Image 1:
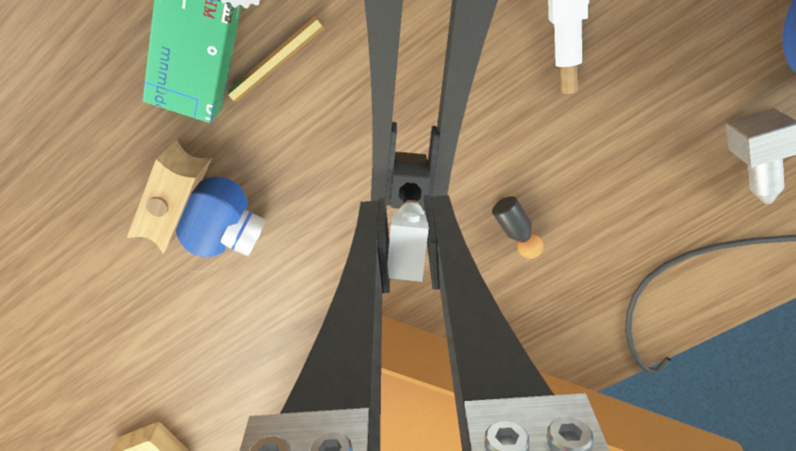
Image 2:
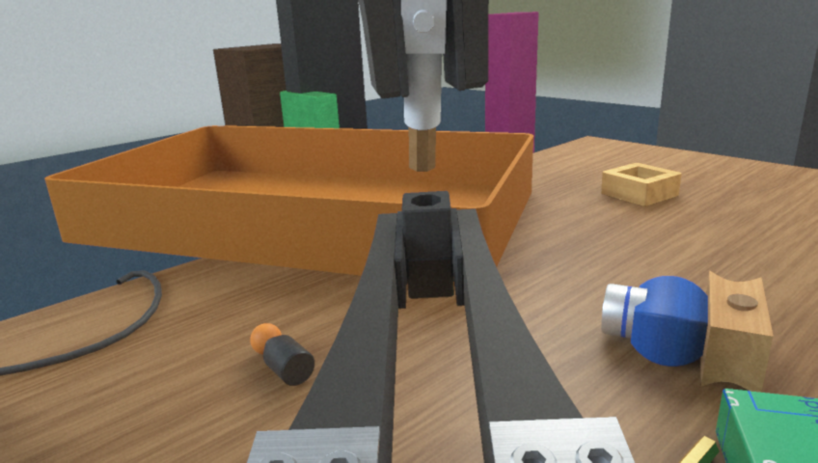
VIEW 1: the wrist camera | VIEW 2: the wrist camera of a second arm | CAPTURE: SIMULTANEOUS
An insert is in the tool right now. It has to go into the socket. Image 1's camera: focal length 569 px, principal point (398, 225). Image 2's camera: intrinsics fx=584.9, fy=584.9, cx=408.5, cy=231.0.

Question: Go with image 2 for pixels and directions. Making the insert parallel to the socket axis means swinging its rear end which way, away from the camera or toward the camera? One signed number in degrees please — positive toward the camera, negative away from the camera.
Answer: -9
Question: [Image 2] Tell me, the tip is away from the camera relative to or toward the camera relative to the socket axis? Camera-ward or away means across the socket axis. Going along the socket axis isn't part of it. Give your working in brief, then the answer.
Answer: Image 2: tip at (422, 165), socket at (425, 200)
Image 1: tip at (411, 210), socket at (410, 193)
Let g be the gap along the axis, d the offset away from image 2's camera, and s the offset to the right in image 2
s ≈ -0.4 mm
In image 2 it looks 8.1 mm out along the axis: 0.92 g + 0.39 d = 8.1
In image 1 it looks 5.0 mm out along the axis: 0.37 g + 0.92 d - 0.12 s = 5.0
Solving: g = 7.9 mm, d = 2.2 mm
Answer: away
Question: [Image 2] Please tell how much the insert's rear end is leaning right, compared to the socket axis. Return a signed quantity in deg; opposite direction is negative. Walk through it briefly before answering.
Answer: Tip at (422, 165)
30 mm back along its center line: (423, 35)
If it were straight, that would be at (414, 30)
The difference has a component of 8.5 px right
At about 4.83 px/mm, that's 8.5 / 4.83 = 1.8 mm
Its rear end leans asin(1.8 / 30) = 3° that way, so its tip points left
Answer: 3
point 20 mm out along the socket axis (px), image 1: (411, 219)
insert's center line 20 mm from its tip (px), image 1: (409, 228)
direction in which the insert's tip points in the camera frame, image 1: [0.05, -0.27, 0.96]
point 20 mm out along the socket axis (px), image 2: (421, 116)
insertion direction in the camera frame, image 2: [0.07, 0.90, 0.44]
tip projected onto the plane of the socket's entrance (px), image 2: (423, 196)
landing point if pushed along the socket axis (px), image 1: (410, 200)
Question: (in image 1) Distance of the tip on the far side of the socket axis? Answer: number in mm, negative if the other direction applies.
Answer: 2.3
